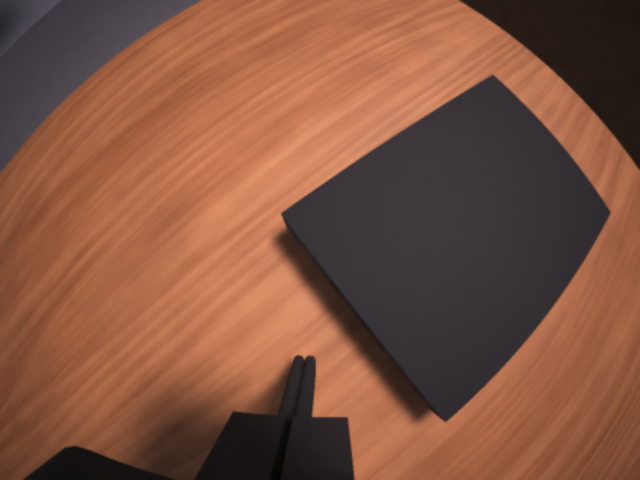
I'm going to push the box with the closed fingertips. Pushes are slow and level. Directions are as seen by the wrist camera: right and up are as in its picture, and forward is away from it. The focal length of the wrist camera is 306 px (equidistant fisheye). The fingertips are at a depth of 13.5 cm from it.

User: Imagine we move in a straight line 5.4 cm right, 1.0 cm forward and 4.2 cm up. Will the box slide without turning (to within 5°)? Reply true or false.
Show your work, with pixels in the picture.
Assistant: The push goes from (304, 368) to (415, 276).
In the picture, it goes mostly right.
The center of mass is at (482, 216). Projected to the push's height, it's at (478, 219).
The push's line passes through the center of mass.
Pushing right, through the center of mass, slides it with almost no turn.
Answer: true
